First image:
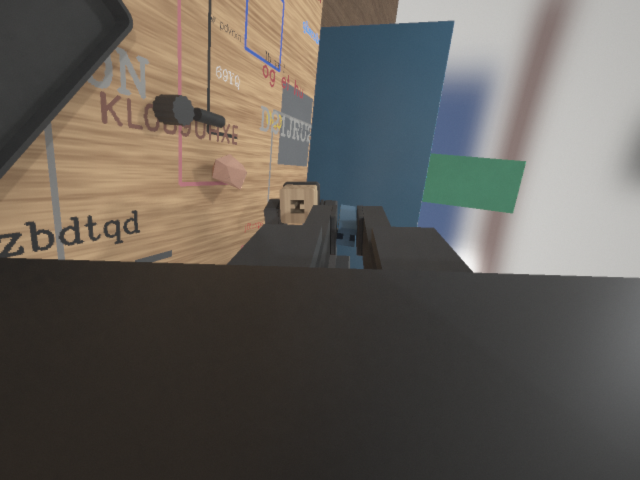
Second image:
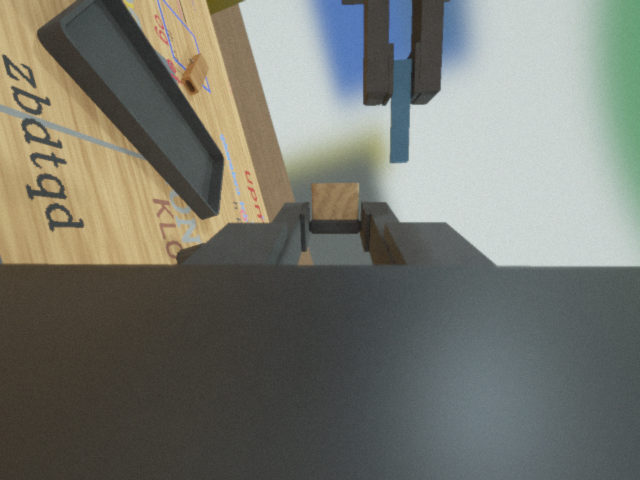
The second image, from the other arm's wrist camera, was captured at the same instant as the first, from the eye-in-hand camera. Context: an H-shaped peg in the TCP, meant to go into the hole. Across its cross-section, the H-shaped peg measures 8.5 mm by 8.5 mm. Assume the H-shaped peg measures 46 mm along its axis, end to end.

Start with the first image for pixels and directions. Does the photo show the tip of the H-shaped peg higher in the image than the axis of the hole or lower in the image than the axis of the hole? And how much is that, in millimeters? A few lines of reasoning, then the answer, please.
Tip at (347, 212), hole at (297, 206)
Gap along the axis ≈ 10.3 mm
Pushed straight in, it lands at (347, 208)
Its miss has a component of 0.6 px down in the image
Scale that way ≈ 1.54 px/mm
Offset = 0.6 / 1.54 = 0.4 mm
Answer: lower, 0.4 mm
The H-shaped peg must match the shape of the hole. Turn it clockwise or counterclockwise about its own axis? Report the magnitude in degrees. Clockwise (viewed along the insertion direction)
counterclockwise, 8 degrees
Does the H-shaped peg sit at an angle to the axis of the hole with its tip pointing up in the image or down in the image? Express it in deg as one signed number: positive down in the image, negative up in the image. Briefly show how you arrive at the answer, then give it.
Tip at (347, 212)
30 mm back along its center line: (346, 227)
If it were straight, that would be at (346, 227)
The difference has a component of 0.0 px down in the image
At about 1.89 px/mm, that's 0.0 / 1.89 = 0.0 mm
Its back end leans asin(0.0 / 30) = 0° that way
Answer: 0
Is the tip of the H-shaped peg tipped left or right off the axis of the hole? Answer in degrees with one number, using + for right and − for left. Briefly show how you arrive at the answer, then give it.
Tip at (347, 212)
30 mm back along its center line: (346, 227)
If it were straight, that would be at (346, 227)
The difference has a component of 0.0 px left
At about 1.98 px/mm, that's 0.0 / 1.98 = 0.0 mm
Its back end leans asin(0.0 / 30) = 0° that way
Answer: 0
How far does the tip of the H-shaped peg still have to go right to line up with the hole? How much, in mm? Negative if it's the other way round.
-31.7
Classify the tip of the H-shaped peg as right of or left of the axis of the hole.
right
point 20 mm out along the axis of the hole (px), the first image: (291, 214)
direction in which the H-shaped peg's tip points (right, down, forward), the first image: [0.09, -0.33, 0.94]
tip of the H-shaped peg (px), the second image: (398, 162)
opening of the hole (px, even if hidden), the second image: (334, 184)
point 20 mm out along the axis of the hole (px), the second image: (334, 143)
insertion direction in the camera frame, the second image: [0.01, 0.99, 0.13]
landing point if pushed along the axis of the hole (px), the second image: (398, 183)
